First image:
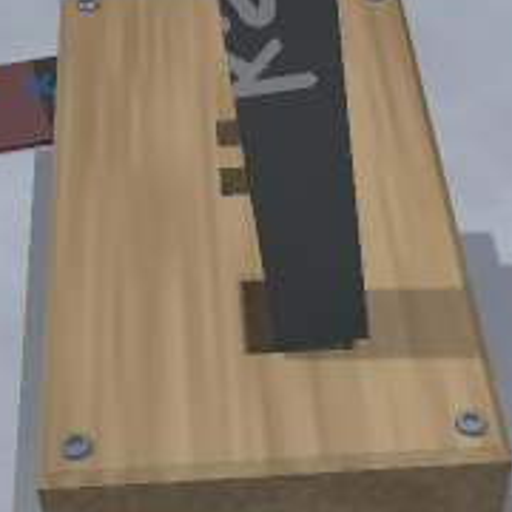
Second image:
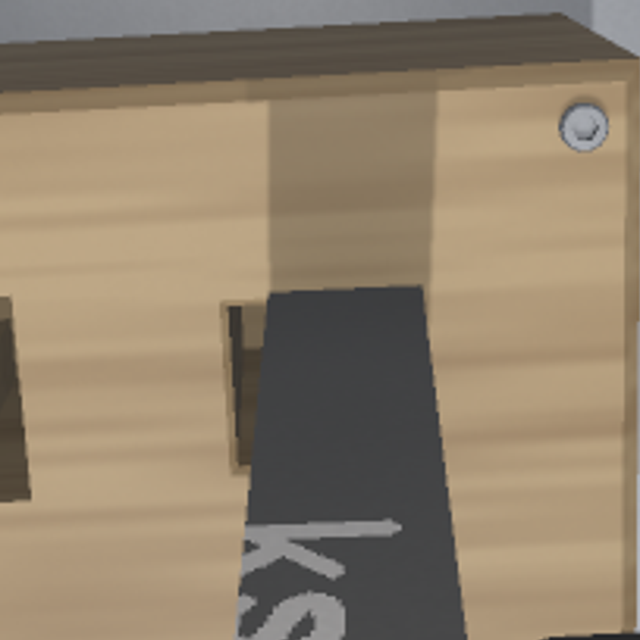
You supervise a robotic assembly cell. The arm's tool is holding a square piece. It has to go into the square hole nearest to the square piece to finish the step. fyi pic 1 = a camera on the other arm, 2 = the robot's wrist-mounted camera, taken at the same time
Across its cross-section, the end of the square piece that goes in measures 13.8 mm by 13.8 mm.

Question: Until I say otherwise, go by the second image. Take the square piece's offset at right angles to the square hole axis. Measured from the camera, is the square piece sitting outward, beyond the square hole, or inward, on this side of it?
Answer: Inward
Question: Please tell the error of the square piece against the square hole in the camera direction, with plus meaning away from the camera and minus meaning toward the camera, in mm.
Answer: -3 mm
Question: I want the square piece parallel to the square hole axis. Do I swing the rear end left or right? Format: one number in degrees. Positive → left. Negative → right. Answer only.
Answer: -3
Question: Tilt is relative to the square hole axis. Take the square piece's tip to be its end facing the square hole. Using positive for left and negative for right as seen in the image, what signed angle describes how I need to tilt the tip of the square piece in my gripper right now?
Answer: 3°
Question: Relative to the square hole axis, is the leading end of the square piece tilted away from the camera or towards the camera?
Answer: towards
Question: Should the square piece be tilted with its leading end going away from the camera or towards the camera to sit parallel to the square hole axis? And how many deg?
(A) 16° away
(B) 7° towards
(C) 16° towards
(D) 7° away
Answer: D
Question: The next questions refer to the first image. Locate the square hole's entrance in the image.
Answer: [295, 311]
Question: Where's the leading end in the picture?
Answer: [318, 312]
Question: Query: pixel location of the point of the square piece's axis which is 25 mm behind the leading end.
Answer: [300, 180]
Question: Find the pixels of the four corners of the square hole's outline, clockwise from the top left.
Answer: [241, 277], [341, 272], [352, 345], [248, 351]
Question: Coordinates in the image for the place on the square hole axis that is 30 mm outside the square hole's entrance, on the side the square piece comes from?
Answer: [298, 155]
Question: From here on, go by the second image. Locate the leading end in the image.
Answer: [348, 359]
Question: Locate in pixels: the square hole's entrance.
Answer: [317, 385]
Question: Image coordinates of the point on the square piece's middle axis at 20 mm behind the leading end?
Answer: [350, 455]
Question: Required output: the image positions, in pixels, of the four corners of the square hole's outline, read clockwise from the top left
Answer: [227, 308], [399, 299], [404, 460], [237, 468]
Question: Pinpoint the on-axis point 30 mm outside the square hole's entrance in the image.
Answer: [327, 498]
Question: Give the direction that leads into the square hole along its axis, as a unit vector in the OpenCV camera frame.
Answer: [0.00, -0.30, 0.95]
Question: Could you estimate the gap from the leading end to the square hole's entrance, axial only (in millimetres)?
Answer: 2
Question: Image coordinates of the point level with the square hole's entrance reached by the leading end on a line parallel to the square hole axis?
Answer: [347, 352]
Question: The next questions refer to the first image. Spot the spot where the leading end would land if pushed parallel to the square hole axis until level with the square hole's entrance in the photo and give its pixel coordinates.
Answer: [317, 323]
